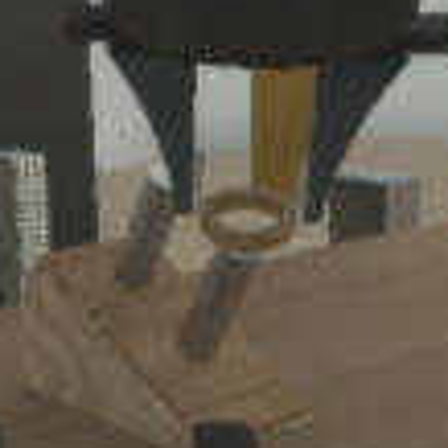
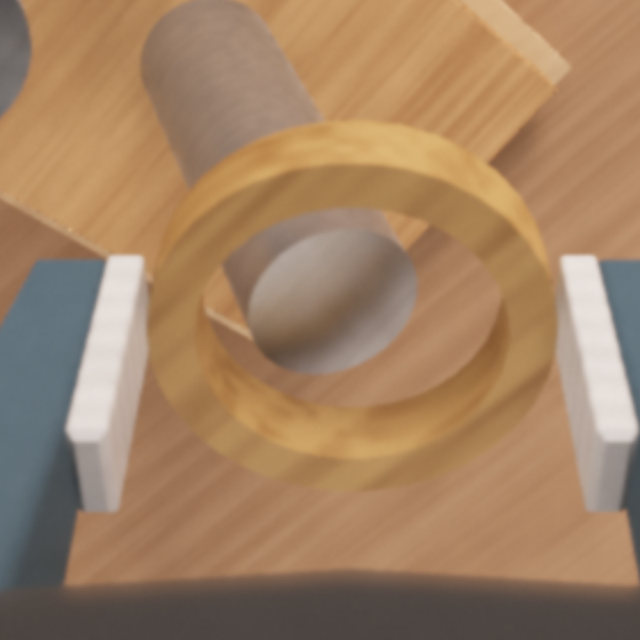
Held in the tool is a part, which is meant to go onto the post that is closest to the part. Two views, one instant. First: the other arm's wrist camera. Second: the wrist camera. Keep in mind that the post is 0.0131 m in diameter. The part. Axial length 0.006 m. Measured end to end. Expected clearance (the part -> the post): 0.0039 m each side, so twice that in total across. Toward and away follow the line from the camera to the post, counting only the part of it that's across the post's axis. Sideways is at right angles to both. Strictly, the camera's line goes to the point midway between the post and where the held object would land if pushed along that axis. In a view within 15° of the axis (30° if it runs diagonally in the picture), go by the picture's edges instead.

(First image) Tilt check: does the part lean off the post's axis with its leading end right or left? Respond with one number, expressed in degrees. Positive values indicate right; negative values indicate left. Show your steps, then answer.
Leading end at (246, 227)
10 mm back along its center line: (248, 197)
If it were straight, that would be at (259, 199)
The difference has a component of 10.9 px left
At about 3.57 px/mm, that's 10.9 / 3.57 = 3.1 mm
Its back end leans asin(3.1 / 10) = 18° that way, so its leading end points right
So: +18
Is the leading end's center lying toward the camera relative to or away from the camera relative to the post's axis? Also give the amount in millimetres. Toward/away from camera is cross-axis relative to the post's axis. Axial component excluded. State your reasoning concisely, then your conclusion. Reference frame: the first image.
The first image: leading end at (246, 227), post at (240, 246)
The second image: leading end at (352, 292), post at (334, 304)
Let g be the gap along the axis, d the offset away from the first image's camera, and s the offset to the right in the first image
s ≈ -0.6 mm
In the first image it looks 5.7 mm out along the axis: 0.85 g + 0.53 d = 5.7
In the second image it looks -0.1 mm out along the axis: 0.64 g - 0.66 d + 0.38 s = -0.1
Solving: g = 4.3 mm, d = 3.9 mm
So: Away, 3.9 mm
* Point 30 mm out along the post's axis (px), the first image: (279, 160)
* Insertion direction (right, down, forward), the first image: [-0.27, 0.78, 0.57]
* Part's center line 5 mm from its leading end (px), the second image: (352, 335)
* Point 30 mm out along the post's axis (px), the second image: (489, 602)
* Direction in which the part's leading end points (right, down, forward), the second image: [0.00, -0.61, 0.79]
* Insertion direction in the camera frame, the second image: [-0.31, -0.59, 0.74]
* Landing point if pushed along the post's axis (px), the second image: (333, 258)
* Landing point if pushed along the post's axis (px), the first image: (241, 239)
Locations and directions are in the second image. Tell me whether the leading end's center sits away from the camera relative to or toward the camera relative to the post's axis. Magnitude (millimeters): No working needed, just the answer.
Toward, 3.8 mm
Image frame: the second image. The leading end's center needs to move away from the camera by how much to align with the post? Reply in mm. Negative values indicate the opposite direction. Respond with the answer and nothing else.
+3.8
